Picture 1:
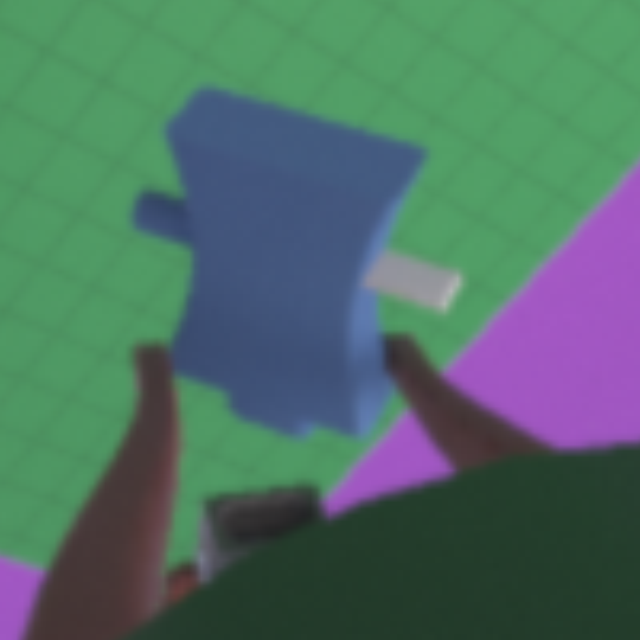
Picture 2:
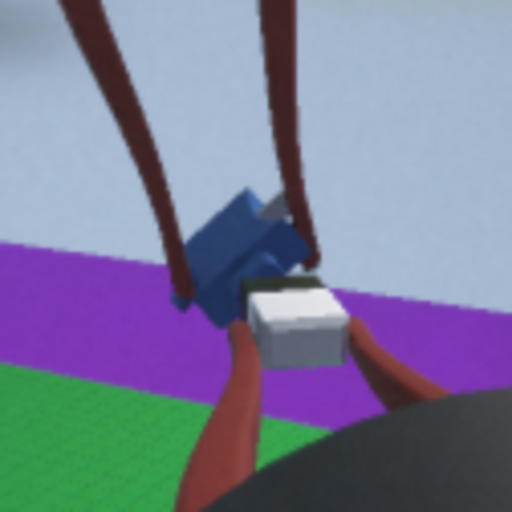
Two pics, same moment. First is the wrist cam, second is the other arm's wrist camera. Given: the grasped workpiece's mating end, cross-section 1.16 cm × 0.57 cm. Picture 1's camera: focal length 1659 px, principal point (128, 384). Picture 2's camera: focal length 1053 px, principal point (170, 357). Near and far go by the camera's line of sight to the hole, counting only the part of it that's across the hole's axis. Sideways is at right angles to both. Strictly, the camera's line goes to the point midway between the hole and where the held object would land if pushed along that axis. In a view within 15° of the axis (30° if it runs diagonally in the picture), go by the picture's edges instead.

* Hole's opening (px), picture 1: (268, 517)
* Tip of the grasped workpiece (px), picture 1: (273, 414)
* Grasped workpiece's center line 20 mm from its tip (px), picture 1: (283, 290)
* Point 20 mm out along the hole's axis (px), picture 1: (285, 412)
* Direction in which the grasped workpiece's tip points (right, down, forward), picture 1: [0.01, 0.73, 0.69]
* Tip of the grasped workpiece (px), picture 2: (258, 283)
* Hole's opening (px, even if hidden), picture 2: (278, 299)
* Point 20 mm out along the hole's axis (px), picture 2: (258, 267)
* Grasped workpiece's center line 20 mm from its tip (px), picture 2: (238, 259)
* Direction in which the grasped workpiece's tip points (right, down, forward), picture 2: [0.16, 0.35, -0.92]
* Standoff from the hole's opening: 17.0 mm
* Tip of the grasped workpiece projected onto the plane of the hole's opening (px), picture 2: (275, 311)
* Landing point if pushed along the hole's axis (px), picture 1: (259, 502)
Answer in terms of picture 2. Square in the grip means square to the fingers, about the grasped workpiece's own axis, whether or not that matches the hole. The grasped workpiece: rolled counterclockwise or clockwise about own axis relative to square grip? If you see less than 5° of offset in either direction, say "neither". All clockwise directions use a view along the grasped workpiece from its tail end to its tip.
Clockwise
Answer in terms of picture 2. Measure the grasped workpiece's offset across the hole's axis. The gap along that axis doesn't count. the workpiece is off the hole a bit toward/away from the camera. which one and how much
away, 2.0 mm
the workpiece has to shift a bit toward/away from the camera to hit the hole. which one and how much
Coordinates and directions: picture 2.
toward, 2.0 mm
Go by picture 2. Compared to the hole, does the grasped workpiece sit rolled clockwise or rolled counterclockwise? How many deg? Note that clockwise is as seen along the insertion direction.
39° clockwise
